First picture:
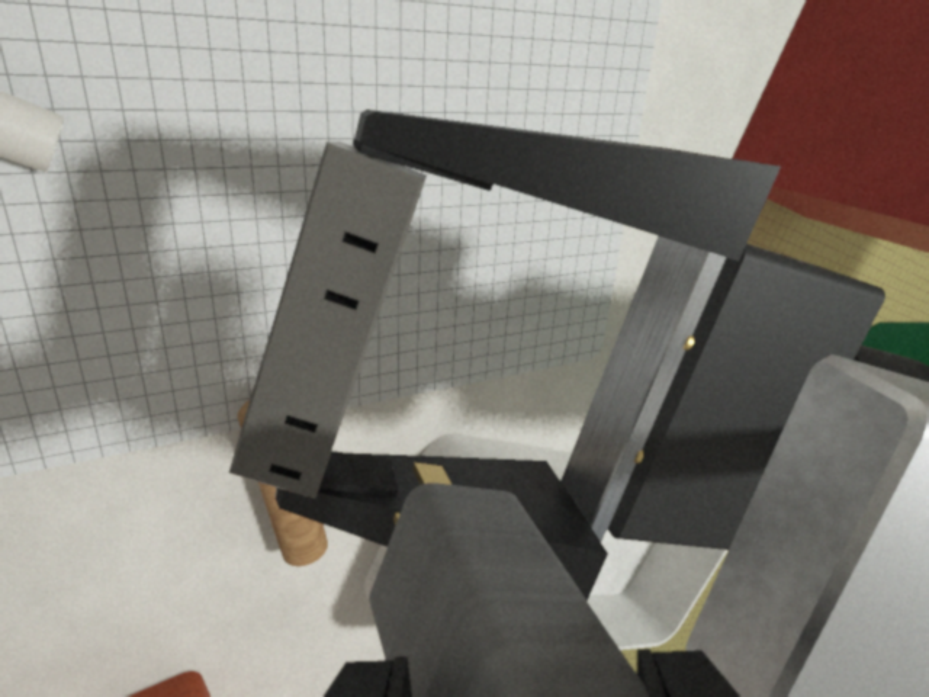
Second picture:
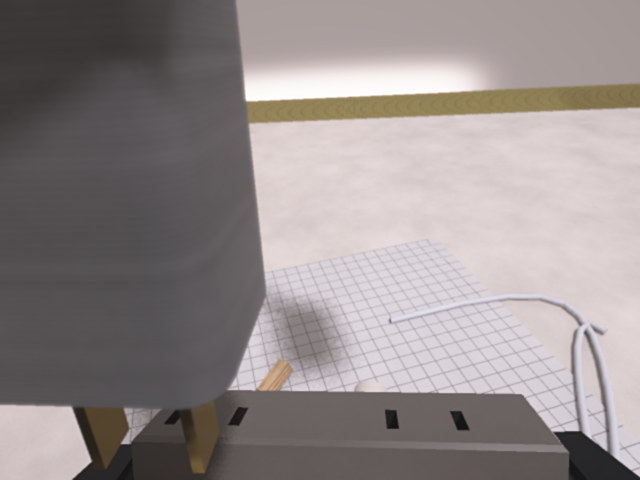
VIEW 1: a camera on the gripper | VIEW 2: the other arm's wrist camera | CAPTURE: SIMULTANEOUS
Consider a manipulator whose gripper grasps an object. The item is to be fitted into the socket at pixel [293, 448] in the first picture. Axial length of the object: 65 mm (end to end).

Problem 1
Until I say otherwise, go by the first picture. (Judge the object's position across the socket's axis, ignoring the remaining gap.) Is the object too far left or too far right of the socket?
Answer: right
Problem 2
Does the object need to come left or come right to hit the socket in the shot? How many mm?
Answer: Left, 28 mm
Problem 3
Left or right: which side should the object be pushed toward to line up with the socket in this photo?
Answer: left
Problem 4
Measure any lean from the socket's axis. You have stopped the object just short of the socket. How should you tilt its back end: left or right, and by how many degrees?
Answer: Left, 18°
